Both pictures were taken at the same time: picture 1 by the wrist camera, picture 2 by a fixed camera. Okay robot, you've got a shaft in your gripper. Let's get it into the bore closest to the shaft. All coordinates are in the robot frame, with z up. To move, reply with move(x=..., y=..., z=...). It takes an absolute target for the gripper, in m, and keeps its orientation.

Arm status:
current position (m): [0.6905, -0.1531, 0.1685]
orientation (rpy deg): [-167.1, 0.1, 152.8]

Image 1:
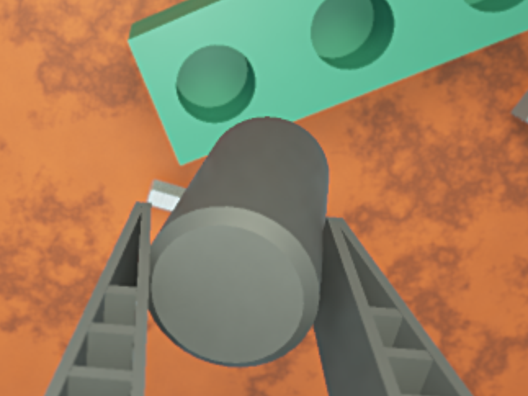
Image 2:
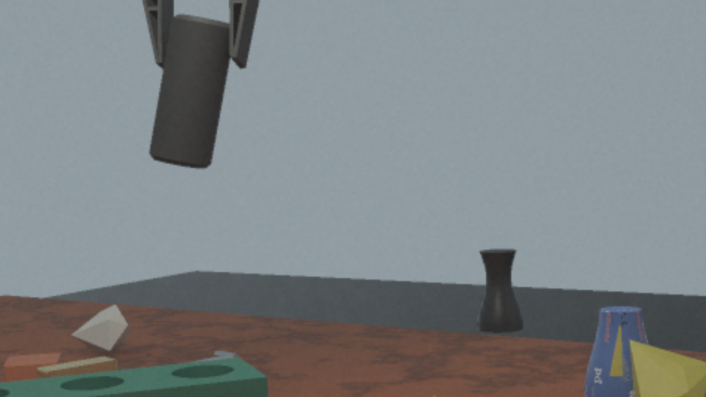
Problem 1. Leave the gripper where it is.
move(x=0.6905, y=-0.1531, z=0.1685)
